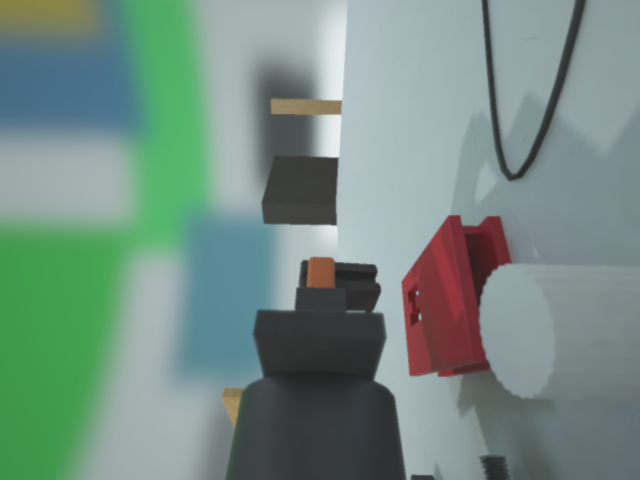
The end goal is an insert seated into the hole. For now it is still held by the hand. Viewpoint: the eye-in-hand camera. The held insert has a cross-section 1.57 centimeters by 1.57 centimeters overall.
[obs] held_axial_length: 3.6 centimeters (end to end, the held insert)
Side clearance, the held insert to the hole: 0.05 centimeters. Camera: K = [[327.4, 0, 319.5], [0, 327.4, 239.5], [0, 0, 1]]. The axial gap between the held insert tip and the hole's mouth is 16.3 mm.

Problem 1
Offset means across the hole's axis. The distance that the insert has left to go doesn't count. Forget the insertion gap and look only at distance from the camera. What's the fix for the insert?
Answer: Move it toward the camera.

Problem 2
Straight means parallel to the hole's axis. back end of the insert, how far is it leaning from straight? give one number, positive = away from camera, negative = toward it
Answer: -6°

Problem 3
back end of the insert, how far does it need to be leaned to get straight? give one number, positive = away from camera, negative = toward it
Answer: +6°

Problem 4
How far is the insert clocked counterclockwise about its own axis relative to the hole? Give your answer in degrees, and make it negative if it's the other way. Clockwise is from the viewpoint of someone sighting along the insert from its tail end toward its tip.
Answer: 21

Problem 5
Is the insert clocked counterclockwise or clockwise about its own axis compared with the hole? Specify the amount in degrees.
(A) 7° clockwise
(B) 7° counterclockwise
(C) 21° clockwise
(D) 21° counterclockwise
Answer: D

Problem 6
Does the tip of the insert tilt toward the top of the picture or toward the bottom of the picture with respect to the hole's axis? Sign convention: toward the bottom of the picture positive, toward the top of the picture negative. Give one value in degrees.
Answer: 2

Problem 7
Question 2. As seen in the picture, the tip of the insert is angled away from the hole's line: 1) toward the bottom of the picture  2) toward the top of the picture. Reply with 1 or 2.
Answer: 1
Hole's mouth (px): [413, 304]
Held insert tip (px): [375, 288]
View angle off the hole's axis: 74°
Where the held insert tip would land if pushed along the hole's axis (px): [411, 289]
